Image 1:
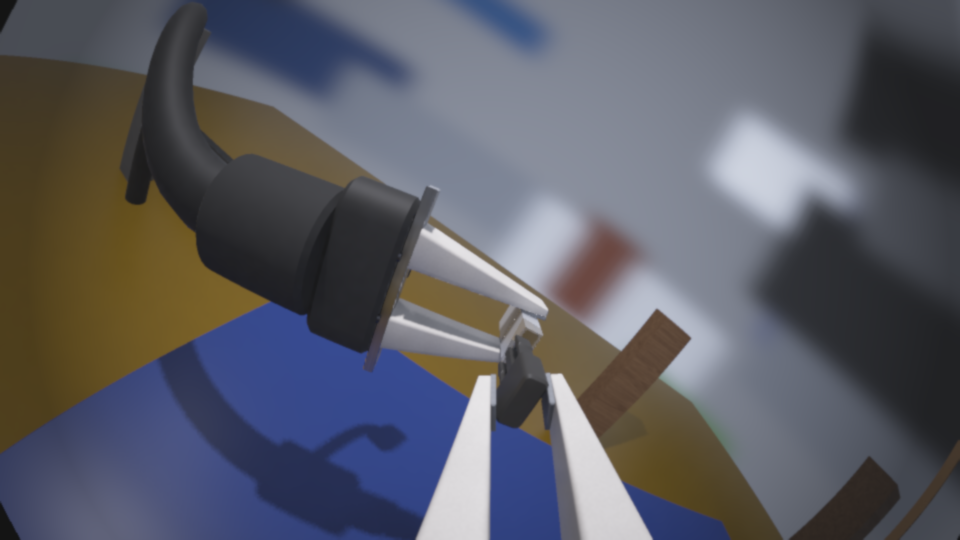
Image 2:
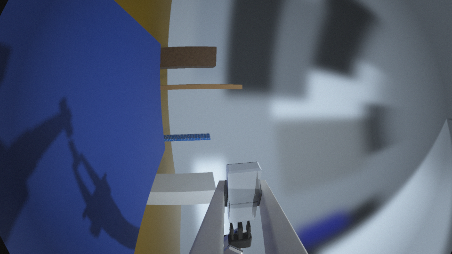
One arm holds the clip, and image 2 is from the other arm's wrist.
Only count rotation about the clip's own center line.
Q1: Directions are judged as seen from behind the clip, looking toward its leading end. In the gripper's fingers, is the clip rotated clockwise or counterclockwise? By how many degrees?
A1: clockwise, 29°
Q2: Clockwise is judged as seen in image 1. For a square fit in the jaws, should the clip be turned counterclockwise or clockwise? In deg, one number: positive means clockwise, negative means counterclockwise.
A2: -29
